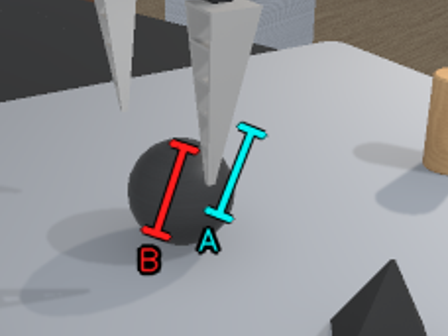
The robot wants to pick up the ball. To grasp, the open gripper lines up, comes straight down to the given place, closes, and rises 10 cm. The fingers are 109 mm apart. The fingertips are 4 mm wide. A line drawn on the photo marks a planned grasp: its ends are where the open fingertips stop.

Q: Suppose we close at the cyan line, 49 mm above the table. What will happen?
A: The fingers miss it, and close on air.
